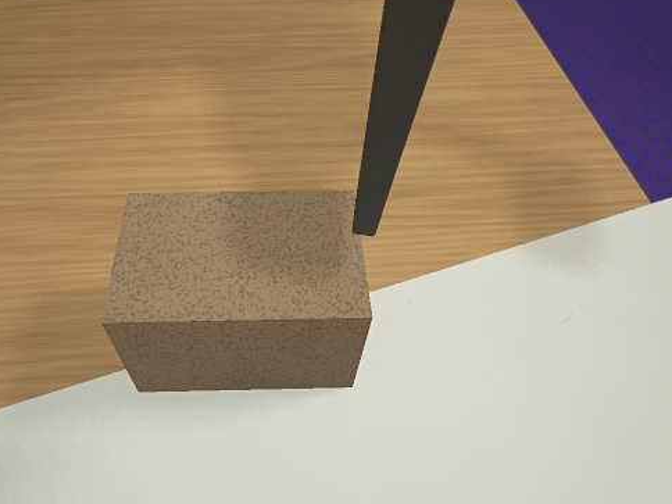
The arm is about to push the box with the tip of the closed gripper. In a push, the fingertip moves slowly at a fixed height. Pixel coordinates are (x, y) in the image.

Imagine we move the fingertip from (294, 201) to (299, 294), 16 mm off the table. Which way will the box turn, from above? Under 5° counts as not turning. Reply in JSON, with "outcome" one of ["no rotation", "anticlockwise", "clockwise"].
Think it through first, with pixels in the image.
In the image, it goes mostly down.
The center of mass is at (243, 293). Projected to the push's height, it's at (245, 309).
The push's line passes right of the center of mass.
Pushing down, right of the center of mass, turns it clockwise.
Answer: {"outcome": "clockwise"}
